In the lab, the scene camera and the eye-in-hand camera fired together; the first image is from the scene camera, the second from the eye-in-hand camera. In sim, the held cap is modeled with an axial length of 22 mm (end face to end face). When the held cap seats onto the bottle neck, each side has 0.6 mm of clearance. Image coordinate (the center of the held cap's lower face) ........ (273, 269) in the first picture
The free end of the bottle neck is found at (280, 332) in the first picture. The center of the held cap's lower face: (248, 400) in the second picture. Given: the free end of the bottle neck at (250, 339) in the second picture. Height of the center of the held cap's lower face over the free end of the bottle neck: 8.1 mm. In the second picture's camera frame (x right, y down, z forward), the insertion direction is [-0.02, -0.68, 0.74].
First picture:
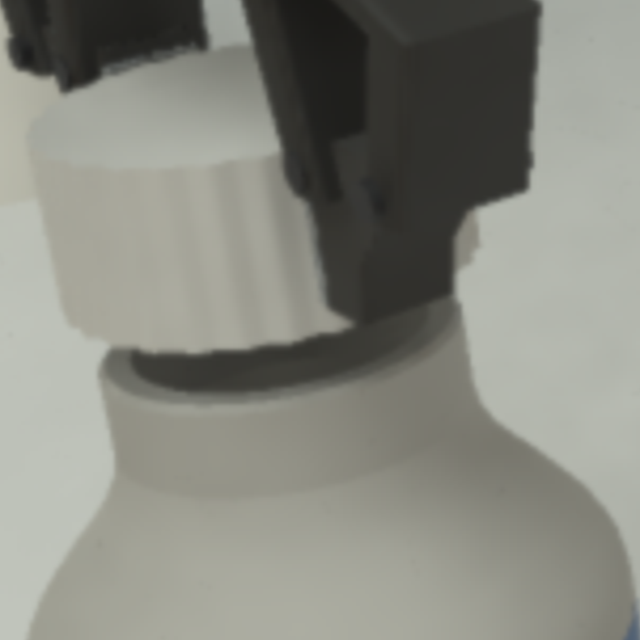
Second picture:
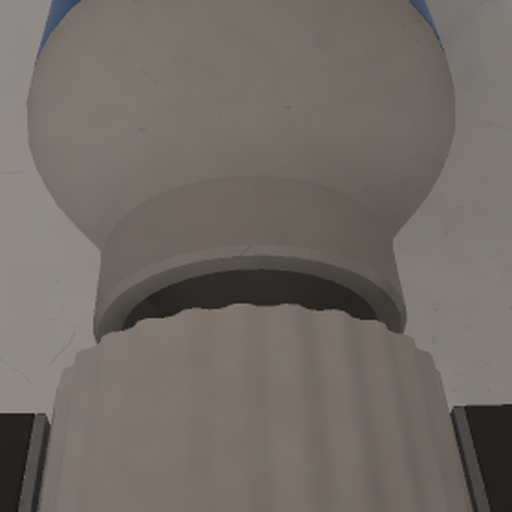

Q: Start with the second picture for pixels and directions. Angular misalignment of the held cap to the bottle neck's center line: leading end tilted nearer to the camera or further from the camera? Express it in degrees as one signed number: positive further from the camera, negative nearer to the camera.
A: 0
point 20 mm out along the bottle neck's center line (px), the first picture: (252, 175)
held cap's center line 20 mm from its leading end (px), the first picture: (244, 110)
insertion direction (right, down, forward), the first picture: [0.11, 0.94, 0.32]
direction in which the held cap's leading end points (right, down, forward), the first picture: [0.11, 0.94, 0.32]
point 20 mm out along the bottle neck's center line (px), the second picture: (257, 502)
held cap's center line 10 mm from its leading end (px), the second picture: (252, 485)
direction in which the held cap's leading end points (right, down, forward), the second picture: [-0.02, -0.68, 0.74]
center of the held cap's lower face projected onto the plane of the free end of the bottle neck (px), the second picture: (246, 340)
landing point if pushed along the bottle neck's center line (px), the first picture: (285, 332)
